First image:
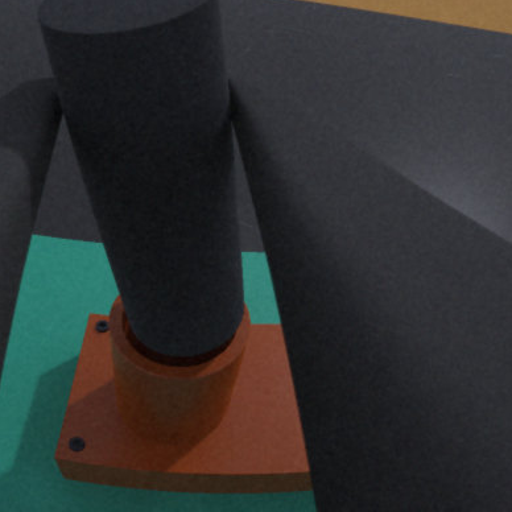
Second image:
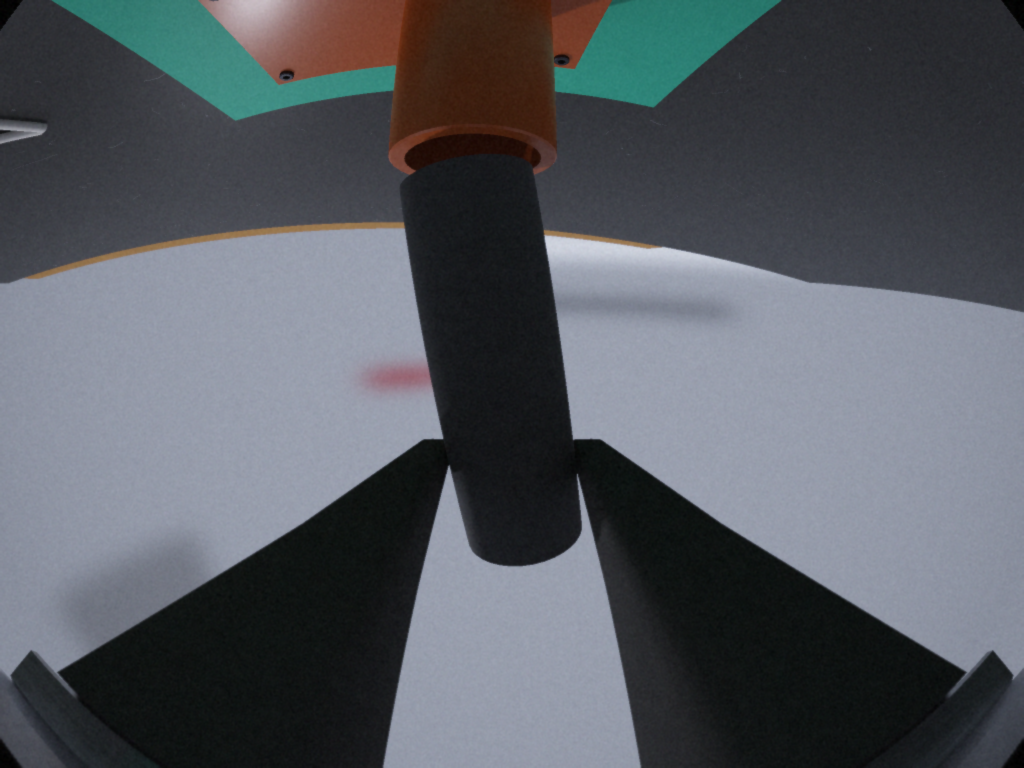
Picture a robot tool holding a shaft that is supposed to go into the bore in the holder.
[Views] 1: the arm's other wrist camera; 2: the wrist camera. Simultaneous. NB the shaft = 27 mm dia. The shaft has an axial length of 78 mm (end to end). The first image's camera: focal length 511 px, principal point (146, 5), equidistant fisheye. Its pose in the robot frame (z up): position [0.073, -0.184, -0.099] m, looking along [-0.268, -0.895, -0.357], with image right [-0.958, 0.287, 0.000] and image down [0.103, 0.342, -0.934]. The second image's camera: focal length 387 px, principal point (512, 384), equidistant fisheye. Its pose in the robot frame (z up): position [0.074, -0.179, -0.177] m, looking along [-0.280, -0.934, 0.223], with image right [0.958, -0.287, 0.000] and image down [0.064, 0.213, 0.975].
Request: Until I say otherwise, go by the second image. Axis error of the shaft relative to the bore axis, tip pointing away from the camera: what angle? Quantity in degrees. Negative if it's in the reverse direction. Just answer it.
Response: 1.4
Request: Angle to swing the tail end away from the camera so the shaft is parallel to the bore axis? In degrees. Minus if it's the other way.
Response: 1.4
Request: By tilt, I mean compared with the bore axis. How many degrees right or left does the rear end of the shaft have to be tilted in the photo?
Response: 8.9° left.
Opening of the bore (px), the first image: (179, 319)
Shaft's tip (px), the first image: (186, 308)
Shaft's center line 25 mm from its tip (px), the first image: (172, 240)
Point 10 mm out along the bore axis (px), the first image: (181, 295)
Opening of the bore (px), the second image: (472, 159)
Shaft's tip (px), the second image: (466, 180)
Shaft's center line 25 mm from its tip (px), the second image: (485, 299)
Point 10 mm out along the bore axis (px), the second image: (472, 205)
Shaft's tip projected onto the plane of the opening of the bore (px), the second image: (466, 160)
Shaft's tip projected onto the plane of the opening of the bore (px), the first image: (185, 318)
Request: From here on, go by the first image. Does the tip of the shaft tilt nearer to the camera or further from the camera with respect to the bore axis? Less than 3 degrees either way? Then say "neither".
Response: neither
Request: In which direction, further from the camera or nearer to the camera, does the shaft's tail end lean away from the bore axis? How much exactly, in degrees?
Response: 1.5 degrees nearer
